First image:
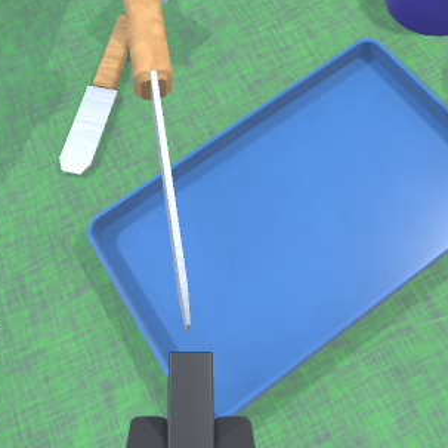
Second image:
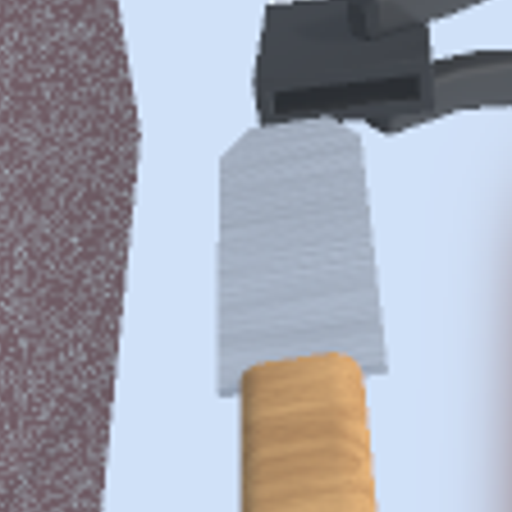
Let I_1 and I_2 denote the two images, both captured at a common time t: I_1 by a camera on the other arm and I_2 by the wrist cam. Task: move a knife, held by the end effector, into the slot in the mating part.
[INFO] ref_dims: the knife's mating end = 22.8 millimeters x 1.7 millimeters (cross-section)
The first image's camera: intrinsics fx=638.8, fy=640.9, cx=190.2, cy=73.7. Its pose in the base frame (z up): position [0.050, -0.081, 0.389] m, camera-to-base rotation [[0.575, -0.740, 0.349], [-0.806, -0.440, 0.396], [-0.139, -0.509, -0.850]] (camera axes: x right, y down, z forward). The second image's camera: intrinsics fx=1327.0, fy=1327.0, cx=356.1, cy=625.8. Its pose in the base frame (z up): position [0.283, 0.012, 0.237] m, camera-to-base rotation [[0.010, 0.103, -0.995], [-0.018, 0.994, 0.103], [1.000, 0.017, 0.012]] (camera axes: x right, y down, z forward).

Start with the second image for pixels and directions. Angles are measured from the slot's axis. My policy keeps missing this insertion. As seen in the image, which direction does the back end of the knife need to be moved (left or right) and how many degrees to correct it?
Left, 4 degrees
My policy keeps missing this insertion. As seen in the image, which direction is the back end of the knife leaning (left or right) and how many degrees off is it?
Right, 4 degrees
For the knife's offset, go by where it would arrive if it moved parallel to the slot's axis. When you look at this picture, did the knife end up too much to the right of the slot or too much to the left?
left
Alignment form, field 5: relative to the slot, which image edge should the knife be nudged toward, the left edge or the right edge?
Right edge
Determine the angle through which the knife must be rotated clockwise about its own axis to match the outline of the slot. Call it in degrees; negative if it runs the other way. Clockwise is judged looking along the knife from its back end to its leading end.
+1
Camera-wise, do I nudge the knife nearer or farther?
nearer
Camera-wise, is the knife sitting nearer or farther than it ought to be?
farther
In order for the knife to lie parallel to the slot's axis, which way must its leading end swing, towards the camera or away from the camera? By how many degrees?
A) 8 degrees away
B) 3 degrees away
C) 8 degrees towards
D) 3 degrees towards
A
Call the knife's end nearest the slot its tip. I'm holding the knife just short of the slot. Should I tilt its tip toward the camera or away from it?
Away from the camera.
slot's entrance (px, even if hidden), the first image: (190, 361)
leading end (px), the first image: (187, 328)
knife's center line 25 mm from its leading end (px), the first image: (173, 226)
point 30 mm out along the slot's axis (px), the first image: (190, 228)
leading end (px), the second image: (289, 124)
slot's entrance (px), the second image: (344, 95)
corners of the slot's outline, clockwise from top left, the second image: (269, 93), (417, 75), (419, 98), (273, 115)
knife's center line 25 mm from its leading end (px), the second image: (293, 210)
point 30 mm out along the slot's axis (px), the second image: (342, 168)
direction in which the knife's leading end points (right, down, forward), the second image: [-0.06, -0.76, 0.64]
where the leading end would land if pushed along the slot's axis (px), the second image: (291, 106)
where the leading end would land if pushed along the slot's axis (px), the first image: (187, 366)
